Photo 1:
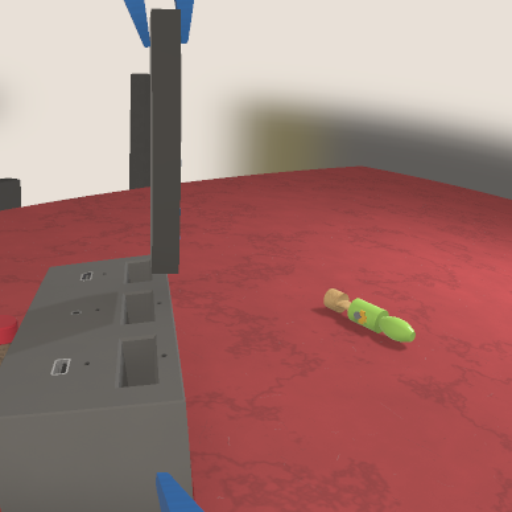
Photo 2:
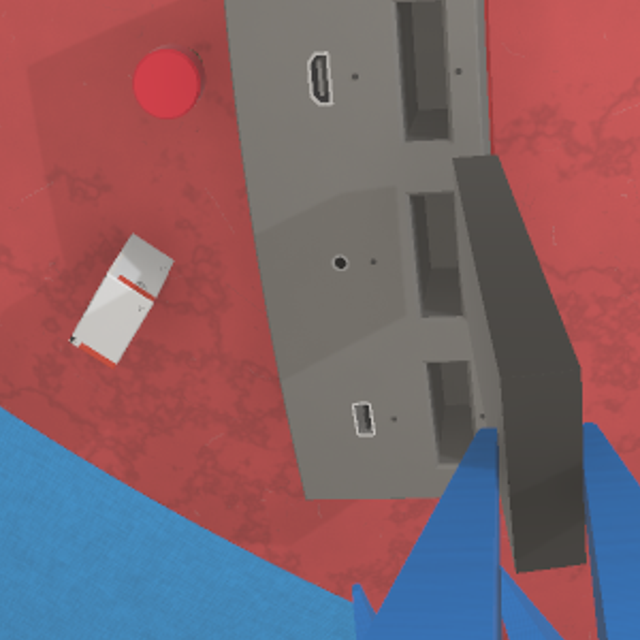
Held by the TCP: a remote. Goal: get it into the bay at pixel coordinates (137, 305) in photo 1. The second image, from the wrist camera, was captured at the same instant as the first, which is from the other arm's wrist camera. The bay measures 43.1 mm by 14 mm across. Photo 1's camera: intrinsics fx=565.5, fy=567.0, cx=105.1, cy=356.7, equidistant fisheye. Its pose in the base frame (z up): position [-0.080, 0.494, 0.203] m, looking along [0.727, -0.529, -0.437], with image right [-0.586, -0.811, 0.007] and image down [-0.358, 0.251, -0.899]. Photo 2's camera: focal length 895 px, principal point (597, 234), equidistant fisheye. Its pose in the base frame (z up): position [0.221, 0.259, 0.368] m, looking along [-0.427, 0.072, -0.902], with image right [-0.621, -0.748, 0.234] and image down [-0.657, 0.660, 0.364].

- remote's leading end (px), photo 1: (163, 262)
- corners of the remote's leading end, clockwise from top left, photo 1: (150, 251), (173, 251), (178, 273), (151, 273)
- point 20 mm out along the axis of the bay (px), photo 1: (132, 268)
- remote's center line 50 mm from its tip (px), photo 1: (164, 166)
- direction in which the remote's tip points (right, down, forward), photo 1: [0.02, 0.90, 0.43]
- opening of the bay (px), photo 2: (436, 259)
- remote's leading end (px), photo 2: (479, 224)
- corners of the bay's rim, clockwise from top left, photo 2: (408, 196), (452, 194), (462, 317), (420, 319)
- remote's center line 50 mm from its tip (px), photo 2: (497, 294)
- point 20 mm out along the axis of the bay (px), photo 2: (431, 285)
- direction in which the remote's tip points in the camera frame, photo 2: [-0.21, -0.36, 0.91]
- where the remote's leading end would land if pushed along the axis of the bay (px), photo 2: (480, 205)
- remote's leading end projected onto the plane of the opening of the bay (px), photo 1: (166, 291)
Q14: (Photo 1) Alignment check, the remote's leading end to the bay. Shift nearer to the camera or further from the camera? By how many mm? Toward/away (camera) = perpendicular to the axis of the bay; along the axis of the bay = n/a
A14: nearer, 17.3 mm
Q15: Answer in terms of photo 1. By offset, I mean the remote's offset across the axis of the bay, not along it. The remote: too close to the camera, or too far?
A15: Too far
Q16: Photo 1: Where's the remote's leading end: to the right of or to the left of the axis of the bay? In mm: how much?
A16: right, 15.9 mm
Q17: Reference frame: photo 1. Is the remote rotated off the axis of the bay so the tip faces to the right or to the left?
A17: left
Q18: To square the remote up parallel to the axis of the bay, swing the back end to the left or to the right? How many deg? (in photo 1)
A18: left, 7.1°
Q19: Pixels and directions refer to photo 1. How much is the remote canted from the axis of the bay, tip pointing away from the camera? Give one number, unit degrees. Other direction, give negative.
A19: -0.5
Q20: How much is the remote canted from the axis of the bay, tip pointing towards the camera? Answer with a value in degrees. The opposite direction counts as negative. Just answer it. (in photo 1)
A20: +0.5
